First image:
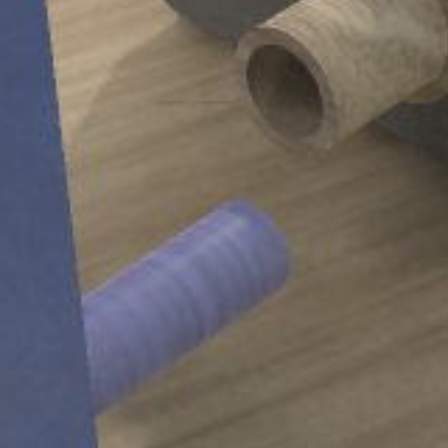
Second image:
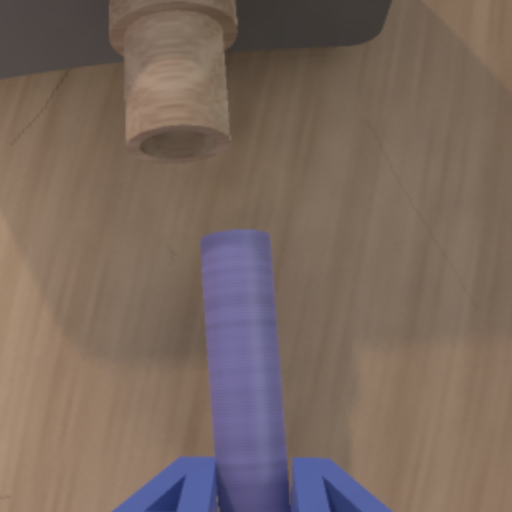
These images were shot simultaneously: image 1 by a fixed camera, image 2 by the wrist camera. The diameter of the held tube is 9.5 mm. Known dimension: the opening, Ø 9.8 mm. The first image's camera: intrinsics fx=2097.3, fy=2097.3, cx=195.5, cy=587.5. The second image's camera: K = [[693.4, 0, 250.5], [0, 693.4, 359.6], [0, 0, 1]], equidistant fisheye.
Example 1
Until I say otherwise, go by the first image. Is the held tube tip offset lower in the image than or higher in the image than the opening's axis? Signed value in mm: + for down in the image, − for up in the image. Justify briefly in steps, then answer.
Leading end at x=253, y=246, opening at x=284, y=93
Gap along the axis ≈ 10.7 mm
Pushed straight in, it lands at x=329, y=195
Its miss has a component of 110.3 px down in the image
Scale that way ≈ 10.6 px/mm
Offset = 110.3 / 10.6 = 10.4 mm
Final answer: +10.4
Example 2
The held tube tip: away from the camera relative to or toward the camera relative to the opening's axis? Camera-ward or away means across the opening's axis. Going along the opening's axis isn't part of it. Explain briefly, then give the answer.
The first image: leading end at x=253, y=246, opening at x=284, y=93
The second image: leading end at x=235, y=238, opening at x=178, y=145
Let g be the gap along the axis, d the offset away from the first image's camera, and s the offset downward in the first image
s ≈ 10.4 mm
In the first image it looks 9.7 mm out along the axis: 0.79 g + 0.62 d - 0.02 s = 9.7
In the second image it looks 7.0 mm across the axis (right is positive): -0.59 d + 0.81 s = 7.0
Solving: g = 10.6 mm, d = 2.4 mm
Final answer: away
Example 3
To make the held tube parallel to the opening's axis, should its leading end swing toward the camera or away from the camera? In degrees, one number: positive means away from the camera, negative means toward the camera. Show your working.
Leading end at x=253, y=246
20 mm back along its center line: x=101, y=349
If it were straight, that would be at x=101, y=349
The difference has a component of 0.0 px toward the camera
At about 5.67 px/mm, that's 0.0 / 5.67 = 0.0 mm
Its rear end leans asin(0.0 / 20) = 0° that way
Final answer: 0
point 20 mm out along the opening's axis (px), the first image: x=134, y=187
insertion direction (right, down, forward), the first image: [0.69, -0.54, 0.48]
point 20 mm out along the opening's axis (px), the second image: x=186, y=300
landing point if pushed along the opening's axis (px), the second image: x=229, y=164
